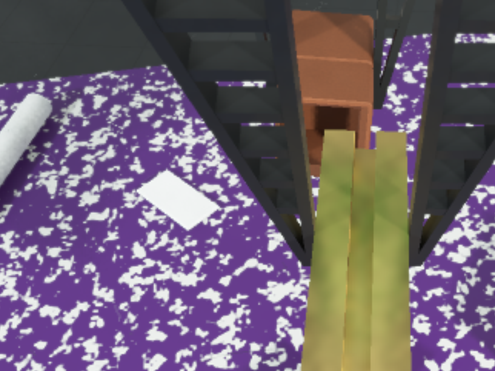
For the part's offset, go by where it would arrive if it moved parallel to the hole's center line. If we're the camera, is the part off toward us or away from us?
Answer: toward us
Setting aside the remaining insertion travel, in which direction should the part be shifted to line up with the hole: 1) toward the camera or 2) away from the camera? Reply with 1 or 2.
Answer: 2
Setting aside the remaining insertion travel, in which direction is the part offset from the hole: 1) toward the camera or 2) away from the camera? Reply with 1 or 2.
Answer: 1
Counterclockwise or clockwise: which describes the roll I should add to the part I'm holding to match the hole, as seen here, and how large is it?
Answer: Clockwise, 4°.
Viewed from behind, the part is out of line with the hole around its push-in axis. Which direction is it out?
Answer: Counterclockwise
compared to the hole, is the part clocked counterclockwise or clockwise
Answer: counterclockwise
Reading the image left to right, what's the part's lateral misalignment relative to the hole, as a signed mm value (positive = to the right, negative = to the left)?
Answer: +12 mm
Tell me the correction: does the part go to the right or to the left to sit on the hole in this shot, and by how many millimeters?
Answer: To the left, 12 millimeters
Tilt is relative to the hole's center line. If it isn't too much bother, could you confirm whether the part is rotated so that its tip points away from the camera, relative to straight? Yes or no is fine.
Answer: No
